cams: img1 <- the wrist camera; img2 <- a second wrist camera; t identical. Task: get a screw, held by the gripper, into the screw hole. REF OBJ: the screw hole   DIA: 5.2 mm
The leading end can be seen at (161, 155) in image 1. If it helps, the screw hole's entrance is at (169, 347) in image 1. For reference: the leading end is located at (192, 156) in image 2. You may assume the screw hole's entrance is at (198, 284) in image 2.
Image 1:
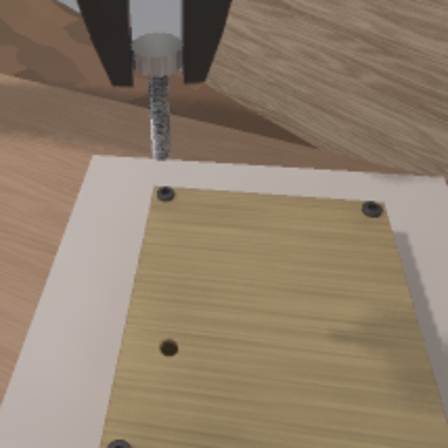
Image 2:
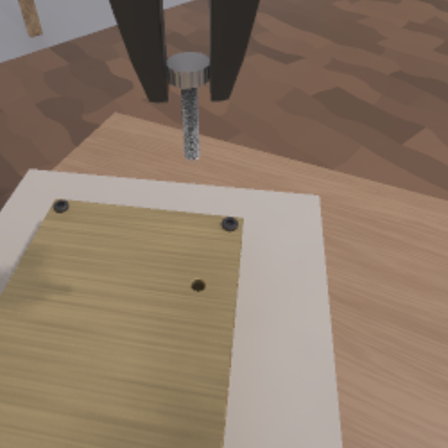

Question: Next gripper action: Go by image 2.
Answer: Move the screw 6.9 mm to the far side. Then slide it straight in.
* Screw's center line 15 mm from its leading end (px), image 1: (159, 97)
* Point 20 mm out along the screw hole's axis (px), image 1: (167, 309)
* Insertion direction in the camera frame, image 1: [0.05, 0.76, 0.65]
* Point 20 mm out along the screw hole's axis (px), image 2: (196, 251)
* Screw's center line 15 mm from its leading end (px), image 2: (190, 106)
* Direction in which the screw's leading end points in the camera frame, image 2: [0.05, 0.76, 0.65]
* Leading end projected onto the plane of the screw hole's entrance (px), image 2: (198, 301)
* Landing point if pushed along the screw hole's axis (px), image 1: (168, 325)

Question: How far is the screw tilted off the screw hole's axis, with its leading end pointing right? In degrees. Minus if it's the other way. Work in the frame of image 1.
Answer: 0.0
